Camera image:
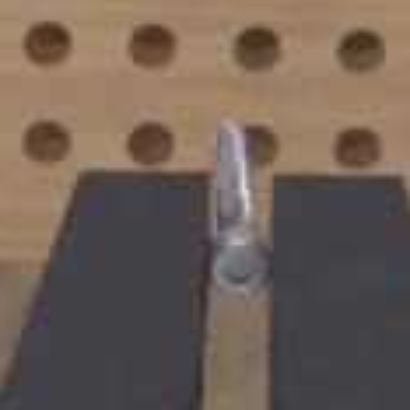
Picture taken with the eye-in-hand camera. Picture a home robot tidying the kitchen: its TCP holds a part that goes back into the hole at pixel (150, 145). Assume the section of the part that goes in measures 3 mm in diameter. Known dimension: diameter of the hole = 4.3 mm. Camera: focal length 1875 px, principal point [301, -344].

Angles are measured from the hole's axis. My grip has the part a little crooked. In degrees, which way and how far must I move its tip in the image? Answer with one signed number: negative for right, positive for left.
-3.3°
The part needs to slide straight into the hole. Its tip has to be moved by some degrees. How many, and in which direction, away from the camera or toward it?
1.5 degrees, away from the camera.
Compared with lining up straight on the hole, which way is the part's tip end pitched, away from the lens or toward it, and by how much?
Toward the lens, 1.5°
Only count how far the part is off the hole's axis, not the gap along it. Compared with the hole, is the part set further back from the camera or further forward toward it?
Further forward
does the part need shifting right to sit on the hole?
no
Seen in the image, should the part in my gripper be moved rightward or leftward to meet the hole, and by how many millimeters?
Leftward, 6.7 mm
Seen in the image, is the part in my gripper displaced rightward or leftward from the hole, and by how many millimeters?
Rightward, 6.7 mm
